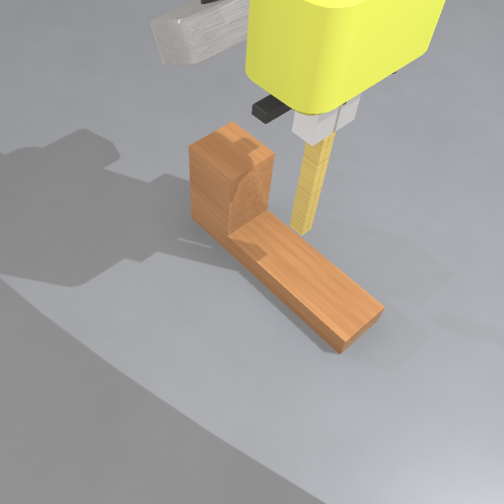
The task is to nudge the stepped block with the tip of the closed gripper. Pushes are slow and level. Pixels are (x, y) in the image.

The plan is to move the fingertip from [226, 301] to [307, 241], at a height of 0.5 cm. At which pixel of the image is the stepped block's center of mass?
[257, 222]

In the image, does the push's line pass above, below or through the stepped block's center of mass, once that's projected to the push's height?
Below it

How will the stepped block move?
It slides, and turns counterclockwise by about 45° (seen from above).
